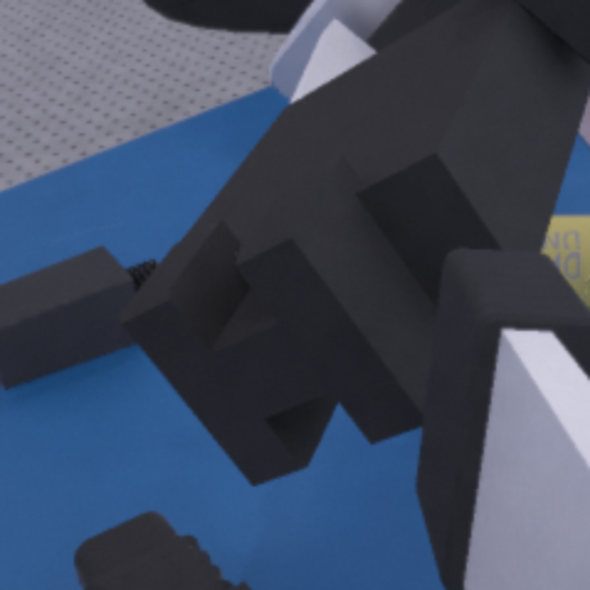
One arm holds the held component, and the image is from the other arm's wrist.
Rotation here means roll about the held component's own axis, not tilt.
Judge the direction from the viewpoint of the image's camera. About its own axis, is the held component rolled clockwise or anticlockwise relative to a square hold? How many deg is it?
Clockwise, 16°
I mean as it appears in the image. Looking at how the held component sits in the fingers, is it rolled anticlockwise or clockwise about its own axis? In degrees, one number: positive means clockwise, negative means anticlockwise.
16
